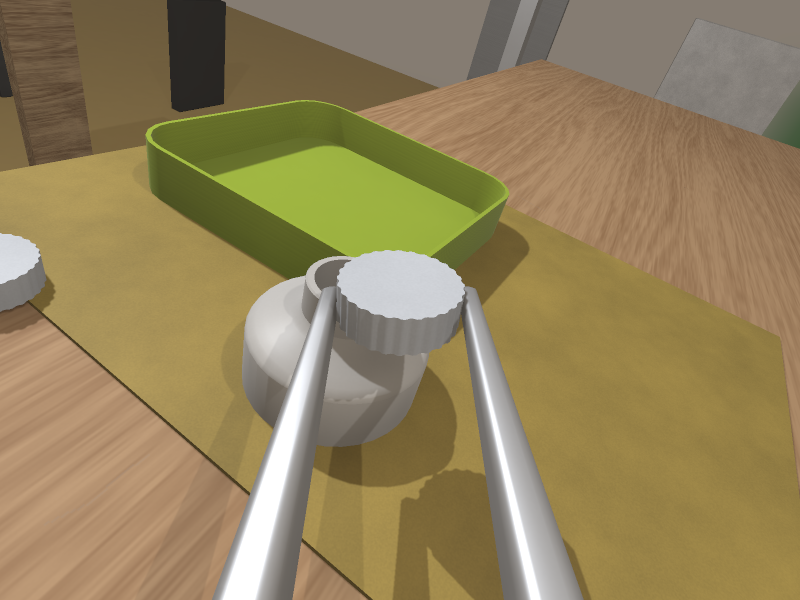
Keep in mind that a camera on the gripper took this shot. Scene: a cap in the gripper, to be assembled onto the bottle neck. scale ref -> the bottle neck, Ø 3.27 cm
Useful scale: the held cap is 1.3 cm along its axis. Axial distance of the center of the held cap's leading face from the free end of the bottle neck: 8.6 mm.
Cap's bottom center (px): (397, 315)
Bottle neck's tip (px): (351, 281)
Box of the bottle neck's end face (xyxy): [308, 256, 394, 309]
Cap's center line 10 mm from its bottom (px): (400, 288)
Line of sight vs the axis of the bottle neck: 54°
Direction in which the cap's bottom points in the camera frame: [-0.09, 0.83, 0.55]
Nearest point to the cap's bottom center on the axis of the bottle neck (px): (356, 261)
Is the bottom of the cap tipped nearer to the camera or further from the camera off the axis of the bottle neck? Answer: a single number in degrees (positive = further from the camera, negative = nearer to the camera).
-2
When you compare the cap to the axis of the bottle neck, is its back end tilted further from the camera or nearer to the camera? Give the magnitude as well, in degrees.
2° further
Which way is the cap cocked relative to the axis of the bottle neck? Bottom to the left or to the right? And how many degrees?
8° right
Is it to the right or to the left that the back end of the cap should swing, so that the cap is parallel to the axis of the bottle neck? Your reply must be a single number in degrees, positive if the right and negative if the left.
+8
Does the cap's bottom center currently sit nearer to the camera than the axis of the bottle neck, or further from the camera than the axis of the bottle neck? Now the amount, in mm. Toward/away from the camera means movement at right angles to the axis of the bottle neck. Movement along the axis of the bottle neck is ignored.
23.4 mm nearer
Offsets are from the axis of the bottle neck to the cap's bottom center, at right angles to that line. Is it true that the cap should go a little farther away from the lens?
Yes
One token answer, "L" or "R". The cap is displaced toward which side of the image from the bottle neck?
R
